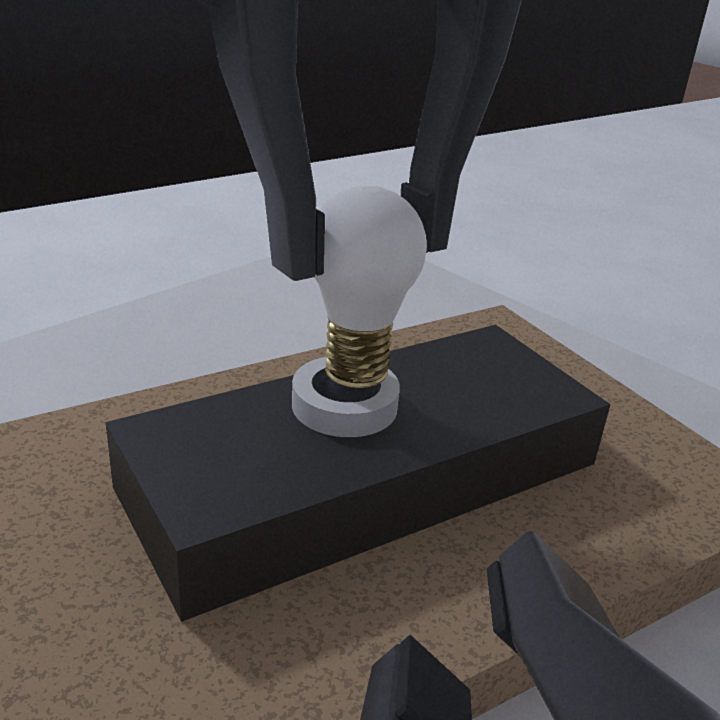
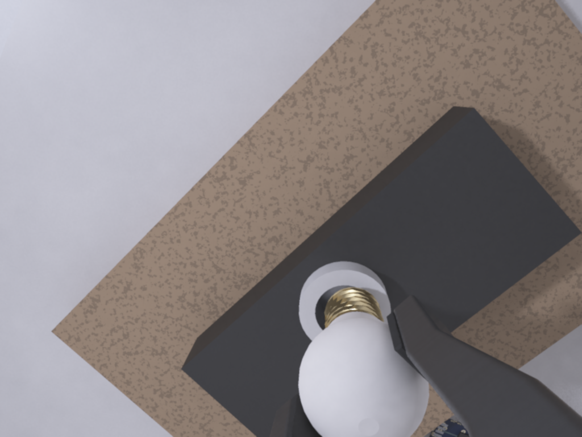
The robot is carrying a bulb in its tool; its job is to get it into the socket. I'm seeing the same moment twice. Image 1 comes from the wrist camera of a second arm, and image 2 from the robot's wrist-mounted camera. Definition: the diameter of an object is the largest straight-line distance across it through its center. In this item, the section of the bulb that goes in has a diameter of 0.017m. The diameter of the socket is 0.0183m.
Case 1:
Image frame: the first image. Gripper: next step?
Shift the bulb 2.4 mm left and 1.4 mm towards the camera. Then guide it straight in.
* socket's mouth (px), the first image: (346, 383)
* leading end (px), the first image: (356, 371)
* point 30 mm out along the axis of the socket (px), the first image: (353, 279)
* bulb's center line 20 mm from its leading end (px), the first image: (361, 304)
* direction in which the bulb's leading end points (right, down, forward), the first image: [-0.07, 0.86, 0.51]
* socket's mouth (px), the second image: (344, 312)
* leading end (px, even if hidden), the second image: (352, 311)
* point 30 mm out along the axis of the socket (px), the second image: (350, 368)
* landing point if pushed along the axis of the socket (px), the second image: (351, 307)
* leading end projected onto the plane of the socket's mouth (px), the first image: (355, 380)
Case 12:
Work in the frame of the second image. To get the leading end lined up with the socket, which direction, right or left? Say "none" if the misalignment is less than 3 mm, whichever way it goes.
none
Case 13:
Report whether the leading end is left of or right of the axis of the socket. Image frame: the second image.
right
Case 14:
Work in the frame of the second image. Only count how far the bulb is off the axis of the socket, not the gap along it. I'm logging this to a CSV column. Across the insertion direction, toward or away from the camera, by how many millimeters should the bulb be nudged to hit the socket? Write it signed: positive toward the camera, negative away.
-1.5
